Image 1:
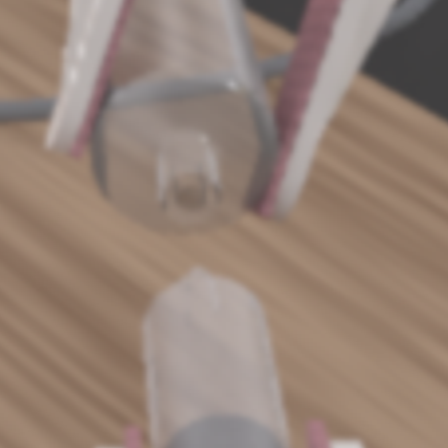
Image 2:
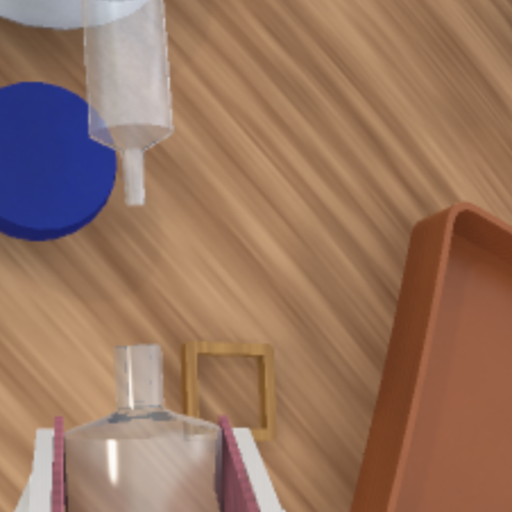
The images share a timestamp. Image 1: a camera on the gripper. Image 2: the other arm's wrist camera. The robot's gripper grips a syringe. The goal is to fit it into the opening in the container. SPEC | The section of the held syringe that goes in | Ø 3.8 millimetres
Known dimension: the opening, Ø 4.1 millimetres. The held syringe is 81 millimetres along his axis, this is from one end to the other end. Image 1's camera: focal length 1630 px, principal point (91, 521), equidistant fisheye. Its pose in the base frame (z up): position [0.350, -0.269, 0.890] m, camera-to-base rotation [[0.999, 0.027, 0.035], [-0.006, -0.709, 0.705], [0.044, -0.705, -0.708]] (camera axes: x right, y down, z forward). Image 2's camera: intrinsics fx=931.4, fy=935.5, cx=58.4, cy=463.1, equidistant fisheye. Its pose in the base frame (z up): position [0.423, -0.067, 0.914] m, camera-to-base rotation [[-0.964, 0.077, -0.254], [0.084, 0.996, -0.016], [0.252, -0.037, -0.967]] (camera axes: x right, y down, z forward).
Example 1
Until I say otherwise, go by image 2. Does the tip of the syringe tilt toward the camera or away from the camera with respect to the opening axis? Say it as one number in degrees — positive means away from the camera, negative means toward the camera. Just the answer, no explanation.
1
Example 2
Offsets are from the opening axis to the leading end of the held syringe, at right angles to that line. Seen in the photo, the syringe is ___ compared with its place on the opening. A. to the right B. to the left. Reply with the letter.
A
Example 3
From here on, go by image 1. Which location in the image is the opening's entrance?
(191, 198)
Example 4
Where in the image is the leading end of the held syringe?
(197, 278)
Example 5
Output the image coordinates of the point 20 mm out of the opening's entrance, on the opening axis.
(201, 271)
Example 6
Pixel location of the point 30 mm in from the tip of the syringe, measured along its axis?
(216, 415)
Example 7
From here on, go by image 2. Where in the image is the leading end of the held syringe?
(135, 204)
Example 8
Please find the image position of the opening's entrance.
(137, 345)
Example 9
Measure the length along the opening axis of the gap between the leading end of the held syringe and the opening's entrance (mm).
23.4 mm
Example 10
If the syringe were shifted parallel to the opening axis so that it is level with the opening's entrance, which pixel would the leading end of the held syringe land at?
(143, 345)
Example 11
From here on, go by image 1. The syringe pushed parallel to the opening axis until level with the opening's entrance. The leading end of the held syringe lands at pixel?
(185, 192)
